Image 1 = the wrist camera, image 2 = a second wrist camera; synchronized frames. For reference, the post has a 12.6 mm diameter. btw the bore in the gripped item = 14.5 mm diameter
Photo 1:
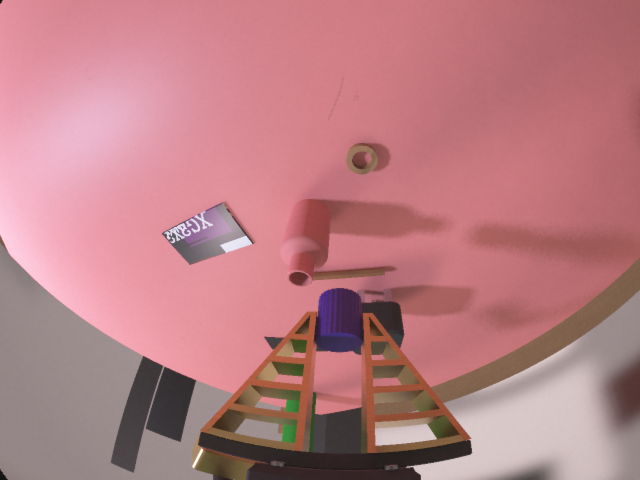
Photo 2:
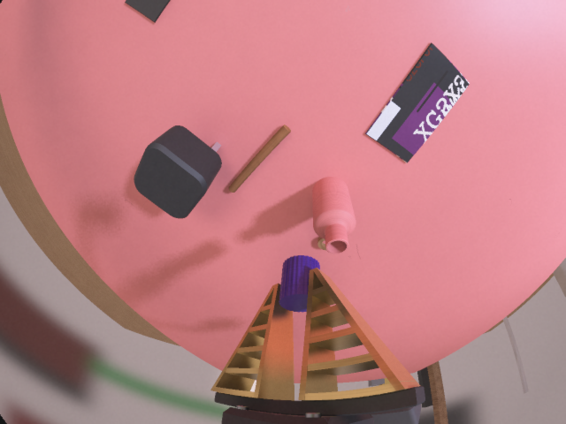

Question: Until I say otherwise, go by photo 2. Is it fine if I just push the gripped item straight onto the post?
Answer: No. Move the gripped item 20 mm to the right and 6 mm nearer to the camera. Then push it straight on.
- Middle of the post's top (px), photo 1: (299, 279)
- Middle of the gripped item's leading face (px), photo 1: (340, 300)
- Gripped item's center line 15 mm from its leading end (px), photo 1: (339, 328)
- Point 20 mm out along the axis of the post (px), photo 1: (293, 314)
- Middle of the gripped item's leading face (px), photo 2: (301, 266)
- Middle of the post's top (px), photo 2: (337, 247)
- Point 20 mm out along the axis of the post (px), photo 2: (340, 278)
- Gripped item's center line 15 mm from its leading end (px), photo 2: (300, 290)
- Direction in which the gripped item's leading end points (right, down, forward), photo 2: [0.04, -0.64, 0.77]
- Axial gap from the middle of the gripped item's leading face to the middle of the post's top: 8 mm
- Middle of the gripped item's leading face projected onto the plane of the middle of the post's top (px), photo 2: (301, 255)
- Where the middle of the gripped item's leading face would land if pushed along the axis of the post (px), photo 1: (340, 288)
